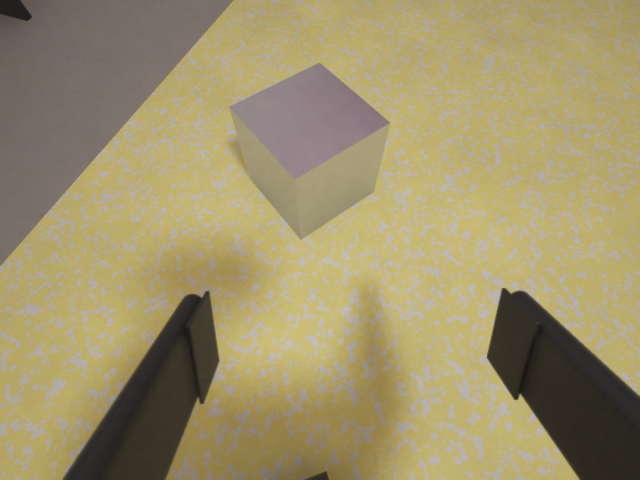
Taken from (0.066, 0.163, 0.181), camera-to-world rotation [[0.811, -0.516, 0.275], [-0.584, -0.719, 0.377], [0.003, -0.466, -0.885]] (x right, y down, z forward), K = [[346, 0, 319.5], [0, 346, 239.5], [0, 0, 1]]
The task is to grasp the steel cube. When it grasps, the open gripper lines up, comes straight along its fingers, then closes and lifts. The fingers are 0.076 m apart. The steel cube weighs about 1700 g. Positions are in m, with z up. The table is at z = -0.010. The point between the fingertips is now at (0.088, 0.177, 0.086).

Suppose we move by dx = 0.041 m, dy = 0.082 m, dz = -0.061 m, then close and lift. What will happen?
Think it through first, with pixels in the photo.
Open fingertips: (241, 189) and (379, 187)
Their height above the table: 0.035 m
Way in: clear.
The fingers overlap it by 0.027 m from their tips.
They meet a corner or a slope.
That's too steep for friction to hold.
Answer: It slips out as the fingers close.

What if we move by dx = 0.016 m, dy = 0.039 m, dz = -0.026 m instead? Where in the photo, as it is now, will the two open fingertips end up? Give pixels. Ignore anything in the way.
(222, 237) and (415, 236)

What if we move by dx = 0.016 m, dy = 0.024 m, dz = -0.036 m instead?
(247, 277) and (435, 275)

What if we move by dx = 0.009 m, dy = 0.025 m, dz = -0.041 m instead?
(233, 289) and (417, 287)
